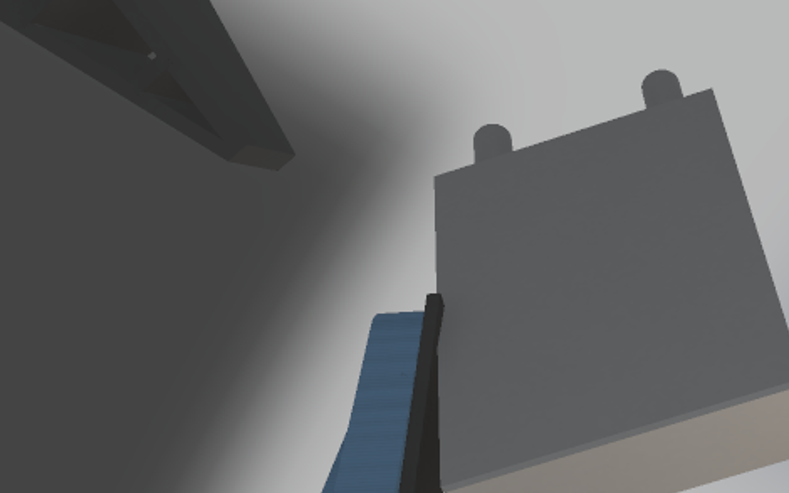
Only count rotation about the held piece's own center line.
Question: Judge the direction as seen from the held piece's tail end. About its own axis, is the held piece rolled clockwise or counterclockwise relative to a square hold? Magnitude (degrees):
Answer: Counterclockwise, 11.2°
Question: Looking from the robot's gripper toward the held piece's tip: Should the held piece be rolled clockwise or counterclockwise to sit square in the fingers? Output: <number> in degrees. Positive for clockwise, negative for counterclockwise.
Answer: 11.2
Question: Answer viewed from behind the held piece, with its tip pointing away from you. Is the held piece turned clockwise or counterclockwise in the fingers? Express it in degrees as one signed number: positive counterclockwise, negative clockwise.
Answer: 11.2
